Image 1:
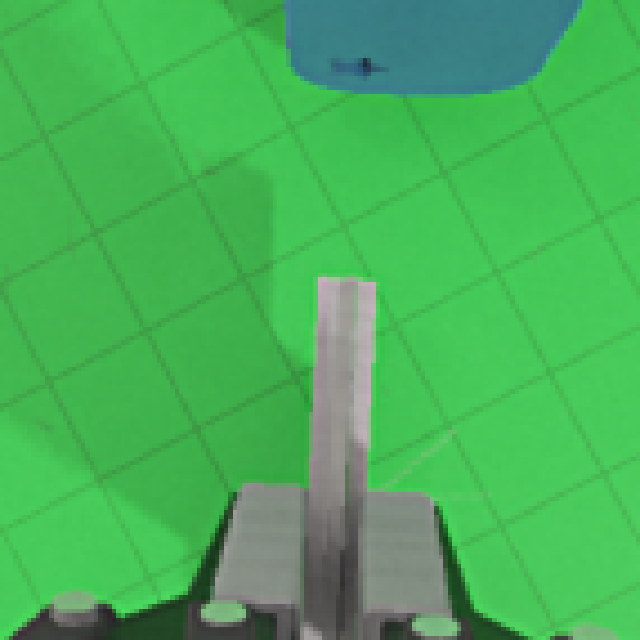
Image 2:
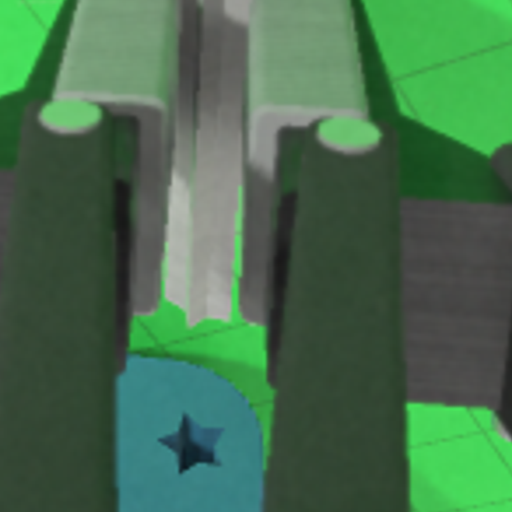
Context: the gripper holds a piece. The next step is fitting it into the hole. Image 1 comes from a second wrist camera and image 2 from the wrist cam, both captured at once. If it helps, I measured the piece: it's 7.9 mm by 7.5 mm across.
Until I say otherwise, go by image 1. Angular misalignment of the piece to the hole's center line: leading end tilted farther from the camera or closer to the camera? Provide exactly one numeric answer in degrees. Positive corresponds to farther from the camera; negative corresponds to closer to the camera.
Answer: 0

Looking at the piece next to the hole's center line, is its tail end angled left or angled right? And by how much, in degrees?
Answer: 0°
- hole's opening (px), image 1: (355, 68)
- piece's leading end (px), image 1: (344, 281)
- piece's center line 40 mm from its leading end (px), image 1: (329, 586)
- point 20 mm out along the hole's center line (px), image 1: (347, 220)
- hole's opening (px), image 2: (193, 443)
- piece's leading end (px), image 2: (201, 301)
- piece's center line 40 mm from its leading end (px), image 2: (214, 43)
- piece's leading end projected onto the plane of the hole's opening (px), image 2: (193, 443)
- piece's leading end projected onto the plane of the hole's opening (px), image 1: (355, 68)
